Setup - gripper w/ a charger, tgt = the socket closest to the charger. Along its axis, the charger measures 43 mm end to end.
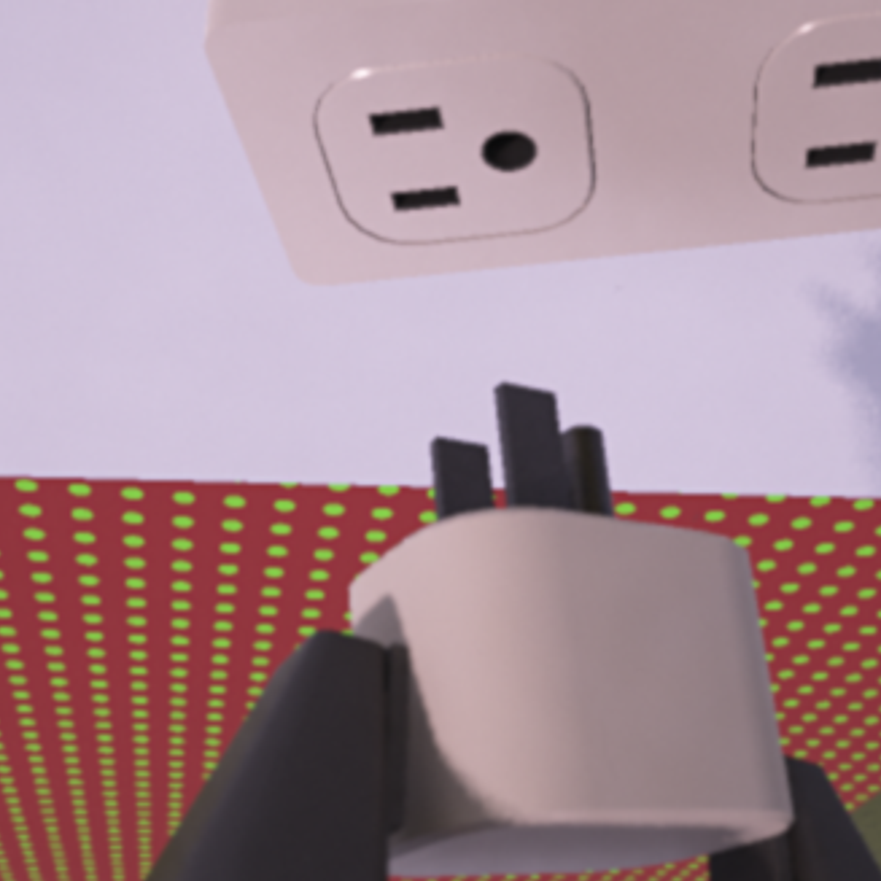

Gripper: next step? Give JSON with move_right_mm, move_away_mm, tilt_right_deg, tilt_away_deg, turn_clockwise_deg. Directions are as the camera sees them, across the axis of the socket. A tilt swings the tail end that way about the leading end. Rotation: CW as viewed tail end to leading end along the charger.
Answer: {"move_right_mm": -6.9, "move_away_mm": 3.5, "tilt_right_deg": -4, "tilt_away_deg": -8, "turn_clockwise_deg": -38}
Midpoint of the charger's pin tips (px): (533, 423)
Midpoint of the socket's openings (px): (459, 157)
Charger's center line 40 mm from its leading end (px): (579, 813)
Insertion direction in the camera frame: [-0.05, -0.89, 0.46]
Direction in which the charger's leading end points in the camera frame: [-0.11, -0.94, 0.33]
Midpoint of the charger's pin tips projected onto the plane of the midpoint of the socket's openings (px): (518, 133)
